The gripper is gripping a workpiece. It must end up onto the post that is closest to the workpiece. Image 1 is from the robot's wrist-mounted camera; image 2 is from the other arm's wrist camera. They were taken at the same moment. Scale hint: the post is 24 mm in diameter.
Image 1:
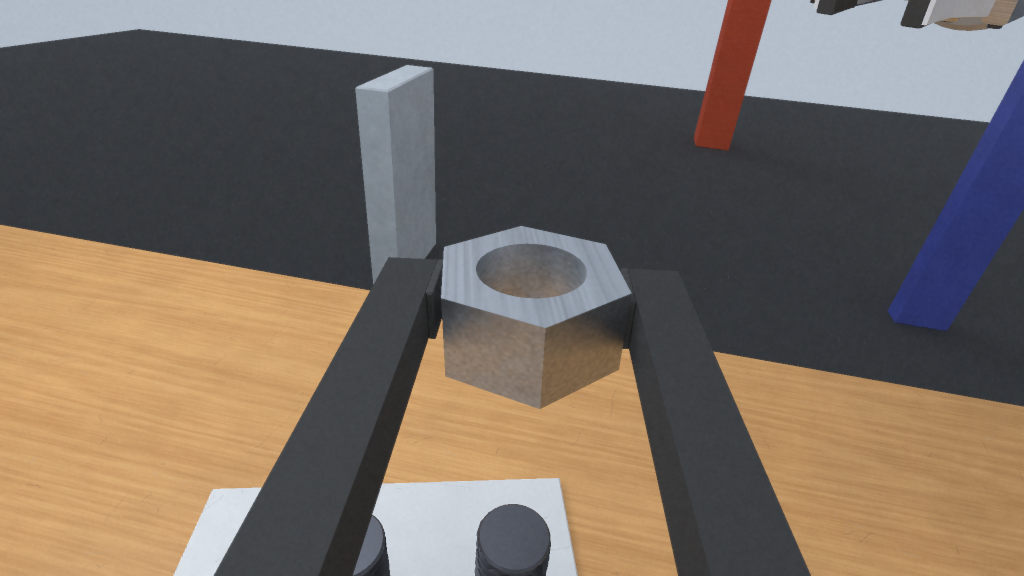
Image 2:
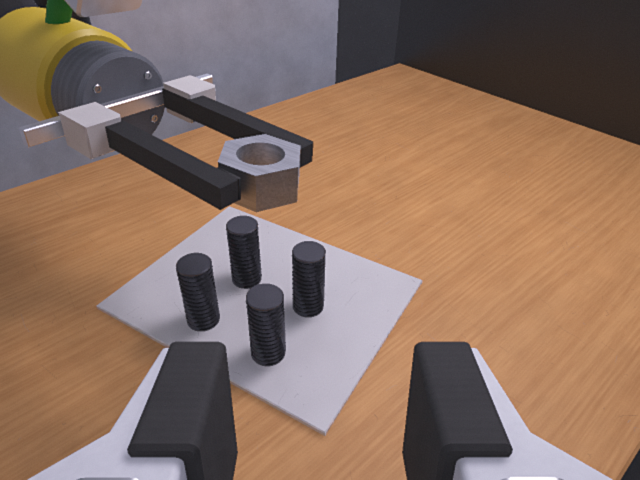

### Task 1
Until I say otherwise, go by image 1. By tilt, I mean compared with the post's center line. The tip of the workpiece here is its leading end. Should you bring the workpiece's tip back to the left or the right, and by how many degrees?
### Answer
The left, 2°
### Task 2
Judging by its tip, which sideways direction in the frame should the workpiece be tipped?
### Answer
Left
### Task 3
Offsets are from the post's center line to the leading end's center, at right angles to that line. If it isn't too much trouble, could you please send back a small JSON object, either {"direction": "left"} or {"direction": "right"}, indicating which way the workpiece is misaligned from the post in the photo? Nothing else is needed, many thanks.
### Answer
{"direction": "left"}
